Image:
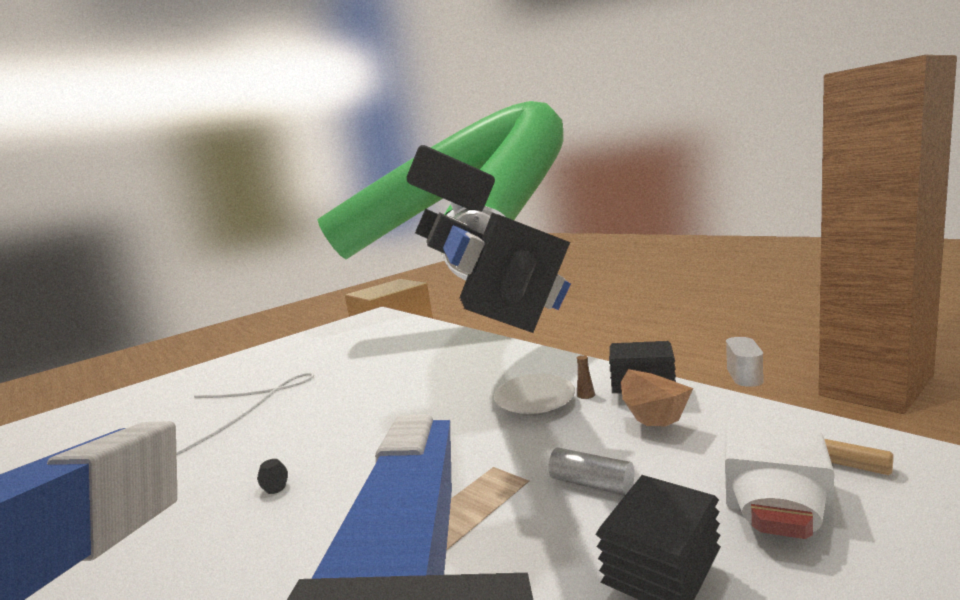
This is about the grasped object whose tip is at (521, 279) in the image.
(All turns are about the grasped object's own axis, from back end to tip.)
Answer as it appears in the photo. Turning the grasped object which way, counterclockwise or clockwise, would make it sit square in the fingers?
clockwise
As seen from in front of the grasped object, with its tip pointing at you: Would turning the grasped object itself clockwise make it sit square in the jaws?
yes
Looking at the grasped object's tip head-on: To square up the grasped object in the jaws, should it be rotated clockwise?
yes
